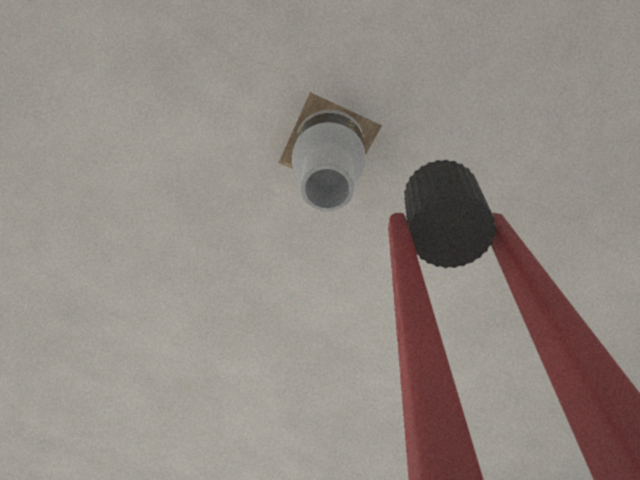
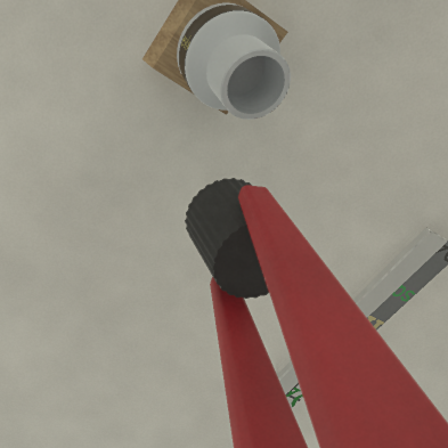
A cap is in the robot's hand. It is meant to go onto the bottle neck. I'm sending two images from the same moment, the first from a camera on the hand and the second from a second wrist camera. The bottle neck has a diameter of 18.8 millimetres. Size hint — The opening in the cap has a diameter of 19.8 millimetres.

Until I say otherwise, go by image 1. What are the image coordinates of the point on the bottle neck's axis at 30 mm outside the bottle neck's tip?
(324, 238)
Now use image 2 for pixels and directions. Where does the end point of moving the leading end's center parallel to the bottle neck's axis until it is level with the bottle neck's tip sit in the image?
(221, 210)
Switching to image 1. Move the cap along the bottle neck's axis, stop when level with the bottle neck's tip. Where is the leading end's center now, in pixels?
(439, 189)
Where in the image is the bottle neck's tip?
(327, 189)
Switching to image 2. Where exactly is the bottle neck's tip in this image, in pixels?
(255, 85)
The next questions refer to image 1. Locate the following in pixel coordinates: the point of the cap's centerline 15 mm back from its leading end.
(446, 214)
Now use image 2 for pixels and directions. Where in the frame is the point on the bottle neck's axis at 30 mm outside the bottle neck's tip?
(297, 126)
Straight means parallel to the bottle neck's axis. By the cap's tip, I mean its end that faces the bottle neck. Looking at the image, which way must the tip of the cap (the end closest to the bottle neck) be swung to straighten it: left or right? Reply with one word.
right
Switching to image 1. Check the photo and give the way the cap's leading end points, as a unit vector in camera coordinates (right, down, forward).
[0.11, -0.50, 0.86]
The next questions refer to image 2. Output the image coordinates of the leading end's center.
(223, 215)
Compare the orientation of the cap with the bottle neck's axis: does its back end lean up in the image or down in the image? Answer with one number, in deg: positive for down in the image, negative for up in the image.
-4
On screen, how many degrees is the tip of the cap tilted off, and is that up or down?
4°, down
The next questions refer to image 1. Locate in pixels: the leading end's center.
(440, 193)
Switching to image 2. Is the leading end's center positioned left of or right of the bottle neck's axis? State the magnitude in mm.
4 mm left
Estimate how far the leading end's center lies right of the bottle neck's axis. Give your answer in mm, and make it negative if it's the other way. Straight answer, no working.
-4
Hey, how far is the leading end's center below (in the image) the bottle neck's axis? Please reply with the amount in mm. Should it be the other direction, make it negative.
38
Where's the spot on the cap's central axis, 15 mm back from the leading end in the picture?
(241, 238)
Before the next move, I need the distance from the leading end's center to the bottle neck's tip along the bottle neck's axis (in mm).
3
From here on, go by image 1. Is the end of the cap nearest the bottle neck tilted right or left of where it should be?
right
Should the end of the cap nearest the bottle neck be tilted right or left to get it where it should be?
left
